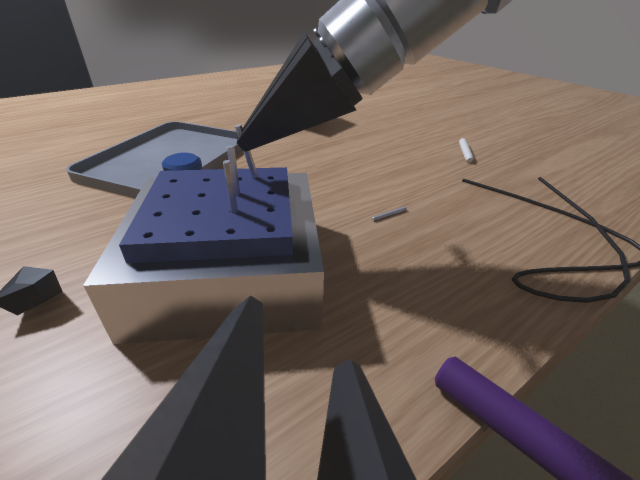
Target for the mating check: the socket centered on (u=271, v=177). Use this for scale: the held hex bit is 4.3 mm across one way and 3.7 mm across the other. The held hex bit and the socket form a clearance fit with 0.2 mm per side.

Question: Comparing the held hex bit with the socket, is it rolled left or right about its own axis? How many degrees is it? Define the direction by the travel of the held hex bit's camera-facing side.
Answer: Unclear from this view: probably between 40° left and 30° right. I'd look again from closer, or from another side.

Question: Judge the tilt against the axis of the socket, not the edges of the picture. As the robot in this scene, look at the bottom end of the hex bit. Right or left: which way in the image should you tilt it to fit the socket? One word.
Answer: left

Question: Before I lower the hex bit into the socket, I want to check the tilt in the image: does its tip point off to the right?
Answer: Yes
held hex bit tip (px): (255, 176)
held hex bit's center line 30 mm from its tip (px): (240, 133)
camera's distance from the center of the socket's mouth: 24.6 cm
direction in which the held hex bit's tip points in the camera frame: [0.19, 0.77, 0.61]
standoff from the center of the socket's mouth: 0.5 mm
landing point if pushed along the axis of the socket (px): (255, 177)
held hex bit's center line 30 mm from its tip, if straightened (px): (251, 132)
